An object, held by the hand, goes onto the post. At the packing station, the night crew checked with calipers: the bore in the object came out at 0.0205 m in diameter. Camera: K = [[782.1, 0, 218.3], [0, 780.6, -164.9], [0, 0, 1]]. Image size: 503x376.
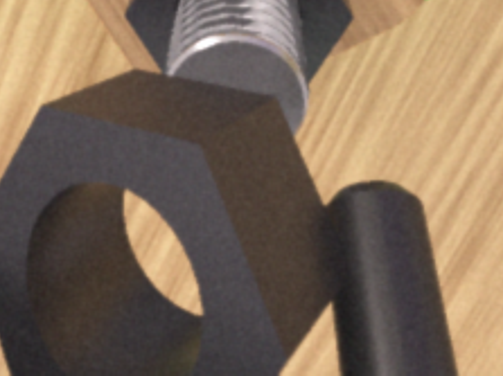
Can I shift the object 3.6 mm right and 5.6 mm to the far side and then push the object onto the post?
No. That move goes the wrong way. Swing the object's tail end 27° right and 15° to the far side, pivoting on its leading end. Shift the object 3.6 mm right and 5.6 mm to the near side. Then guide it straight on.
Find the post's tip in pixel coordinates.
(235, 103)
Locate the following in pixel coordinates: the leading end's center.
(197, 222)
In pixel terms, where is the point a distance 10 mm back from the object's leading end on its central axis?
(149, 261)
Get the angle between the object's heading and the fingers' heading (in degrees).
54
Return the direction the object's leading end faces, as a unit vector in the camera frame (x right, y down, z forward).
[0.48, 0.04, 0.88]
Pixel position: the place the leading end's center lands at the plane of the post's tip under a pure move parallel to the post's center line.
(205, 137)
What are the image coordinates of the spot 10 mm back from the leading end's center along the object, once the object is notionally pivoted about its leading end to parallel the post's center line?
(191, 293)
